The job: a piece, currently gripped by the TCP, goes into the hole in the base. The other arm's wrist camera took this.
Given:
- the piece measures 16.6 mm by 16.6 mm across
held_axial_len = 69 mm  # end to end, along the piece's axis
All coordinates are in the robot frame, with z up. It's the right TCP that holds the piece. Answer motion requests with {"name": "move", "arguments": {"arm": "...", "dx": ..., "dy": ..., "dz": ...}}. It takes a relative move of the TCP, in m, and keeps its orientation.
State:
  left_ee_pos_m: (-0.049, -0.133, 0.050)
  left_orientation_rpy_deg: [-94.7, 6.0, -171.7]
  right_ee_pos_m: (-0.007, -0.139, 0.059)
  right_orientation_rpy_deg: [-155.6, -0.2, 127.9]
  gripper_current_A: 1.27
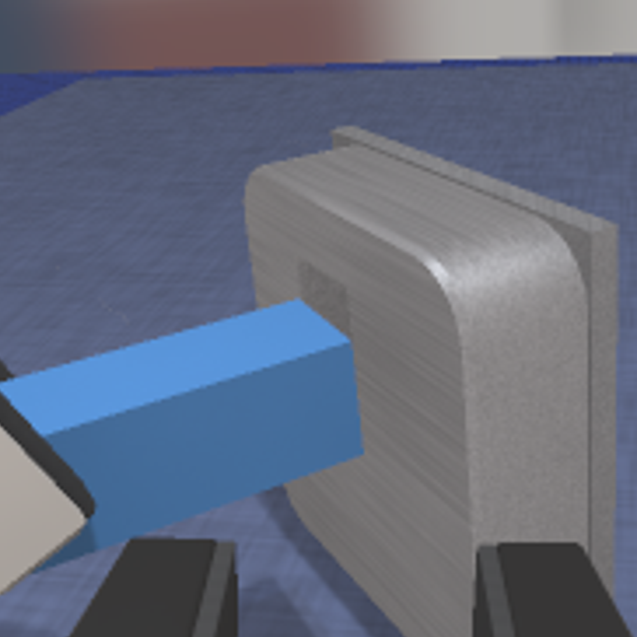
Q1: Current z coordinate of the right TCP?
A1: 0.059
